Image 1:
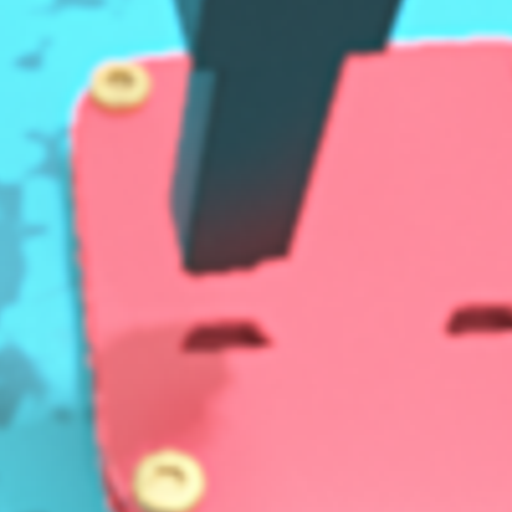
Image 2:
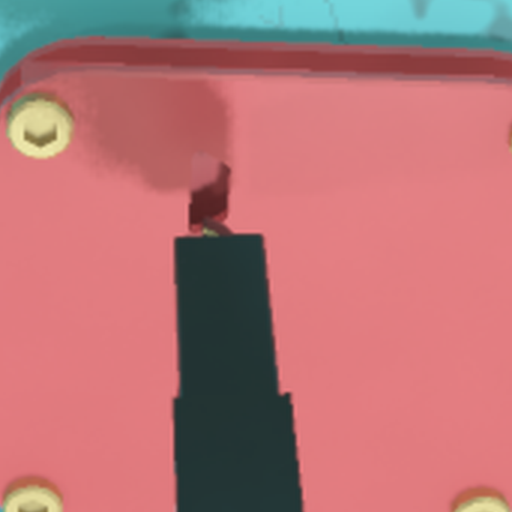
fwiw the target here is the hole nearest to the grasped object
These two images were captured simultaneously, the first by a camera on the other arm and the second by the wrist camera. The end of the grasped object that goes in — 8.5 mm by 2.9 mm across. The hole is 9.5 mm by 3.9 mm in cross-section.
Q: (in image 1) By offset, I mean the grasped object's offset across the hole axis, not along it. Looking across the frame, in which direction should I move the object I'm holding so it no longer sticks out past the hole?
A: To the right.
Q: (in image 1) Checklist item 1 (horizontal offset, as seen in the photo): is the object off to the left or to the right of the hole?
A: Left
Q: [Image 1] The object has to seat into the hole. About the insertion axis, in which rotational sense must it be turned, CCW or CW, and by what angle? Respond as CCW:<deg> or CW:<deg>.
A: CW:4.2
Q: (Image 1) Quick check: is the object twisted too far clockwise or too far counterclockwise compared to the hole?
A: counterclockwise
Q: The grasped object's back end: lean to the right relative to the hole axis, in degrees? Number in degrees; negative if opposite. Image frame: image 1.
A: +2.1
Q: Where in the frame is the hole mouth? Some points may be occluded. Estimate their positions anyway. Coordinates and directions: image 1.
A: (225, 334)
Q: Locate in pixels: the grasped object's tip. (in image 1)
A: (219, 266)
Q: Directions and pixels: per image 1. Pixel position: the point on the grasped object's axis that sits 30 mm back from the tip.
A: (274, 17)
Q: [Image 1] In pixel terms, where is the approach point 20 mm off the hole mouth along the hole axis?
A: (249, 205)
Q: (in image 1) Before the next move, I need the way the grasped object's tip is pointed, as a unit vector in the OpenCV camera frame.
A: [-0.06, 0.44, 0.89]
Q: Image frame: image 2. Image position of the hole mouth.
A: (209, 193)
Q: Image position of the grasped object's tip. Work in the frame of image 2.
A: (216, 242)
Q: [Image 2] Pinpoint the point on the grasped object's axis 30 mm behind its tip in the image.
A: (232, 462)
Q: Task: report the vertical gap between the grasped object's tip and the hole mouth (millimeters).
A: 11.2 mm
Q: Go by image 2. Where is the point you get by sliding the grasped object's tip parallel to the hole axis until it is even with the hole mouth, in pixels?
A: (211, 178)
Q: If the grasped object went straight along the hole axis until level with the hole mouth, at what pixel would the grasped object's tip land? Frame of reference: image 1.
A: (208, 335)
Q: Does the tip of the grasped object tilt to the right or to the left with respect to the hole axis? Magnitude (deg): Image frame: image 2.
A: Right, 0.3 degrees
